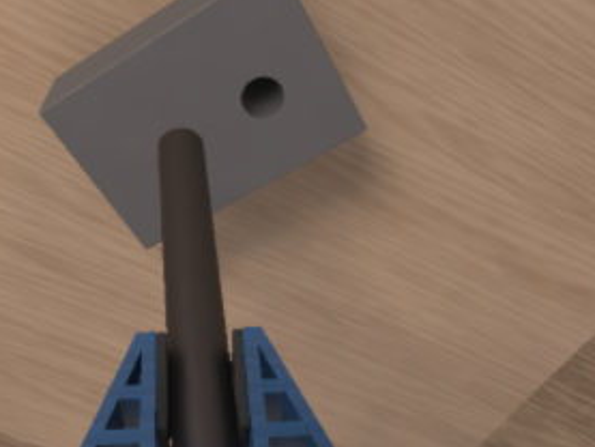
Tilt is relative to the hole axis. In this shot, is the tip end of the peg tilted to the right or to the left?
It's tilted to the left.
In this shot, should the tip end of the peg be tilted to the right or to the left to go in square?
It should be tilted to the right.
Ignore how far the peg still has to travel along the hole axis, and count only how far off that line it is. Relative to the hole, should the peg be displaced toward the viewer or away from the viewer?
Away from the viewer
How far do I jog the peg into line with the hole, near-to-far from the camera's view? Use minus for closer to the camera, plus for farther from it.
+4 mm
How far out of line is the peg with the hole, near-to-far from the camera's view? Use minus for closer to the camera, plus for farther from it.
-4 mm
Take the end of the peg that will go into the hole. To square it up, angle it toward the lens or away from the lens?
Away from the lens
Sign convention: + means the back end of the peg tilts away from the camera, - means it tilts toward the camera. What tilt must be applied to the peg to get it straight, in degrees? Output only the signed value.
-13
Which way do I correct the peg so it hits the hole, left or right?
right
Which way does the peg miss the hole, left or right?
left
